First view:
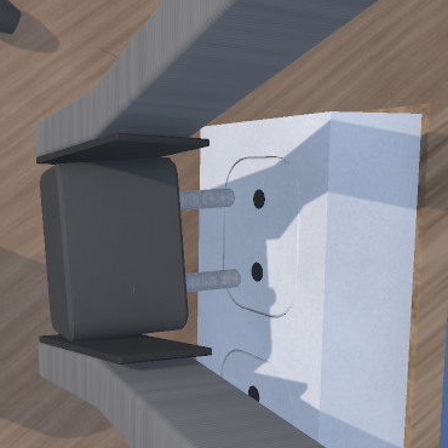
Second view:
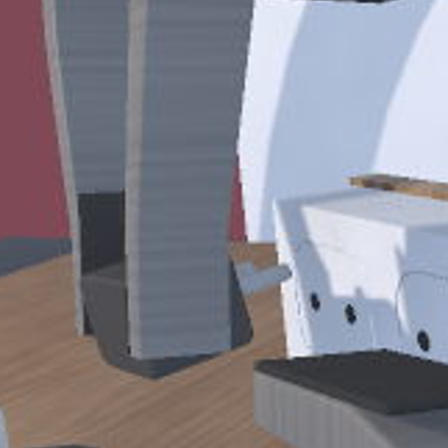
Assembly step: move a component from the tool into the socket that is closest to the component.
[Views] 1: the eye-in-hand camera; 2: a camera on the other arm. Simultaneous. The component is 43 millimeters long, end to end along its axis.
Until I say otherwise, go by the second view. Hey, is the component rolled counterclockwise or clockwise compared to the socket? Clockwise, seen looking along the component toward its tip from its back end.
counterclockwise

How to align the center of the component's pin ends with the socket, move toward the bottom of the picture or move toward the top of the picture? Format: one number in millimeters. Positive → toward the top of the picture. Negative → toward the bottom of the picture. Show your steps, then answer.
Tip at (270, 269), socket at (332, 308)
Gap along the axis ≈ 15.6 mm
Pushed straight in, it lands at (325, 258)
Its miss has a component of 50.1 px toward the top of the picture
Scale that way ≈ 3.89 px/mm
Offset = 50.1 / 3.89 = 12.9 mm
=> -12.9

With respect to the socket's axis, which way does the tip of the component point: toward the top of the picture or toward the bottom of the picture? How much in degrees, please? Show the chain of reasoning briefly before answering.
Tip at (270, 269)
30 mm back along its center line: (163, 308)
If it were straight, that would be at (157, 291)
The difference has a component of 18.3 px toward the bottom of the picture
At about 4.16 px/mm, that's 18.3 / 4.16 = 4.4 mm
Its back end leans asin(4.4 / 30) = 8° that way, so its tip points toward the top of the picture
=> 8° up

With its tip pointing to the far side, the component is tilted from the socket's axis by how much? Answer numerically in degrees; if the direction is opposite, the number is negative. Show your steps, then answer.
If it were straight, the component would be seen about 66° from end-on
It's seen about 65° from end-on
Its back end leans 66 - 65 = 1° to the near side, so its tip points to the far side
=> +1
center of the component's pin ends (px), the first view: (234, 237)
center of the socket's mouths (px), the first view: (258, 235)
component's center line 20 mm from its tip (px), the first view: (153, 244)
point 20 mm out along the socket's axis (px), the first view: (190, 238)
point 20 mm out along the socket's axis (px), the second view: (262, 323)
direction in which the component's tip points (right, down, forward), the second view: [0.84, -0.29, 0.46]
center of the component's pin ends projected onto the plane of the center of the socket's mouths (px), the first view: (290, 235)
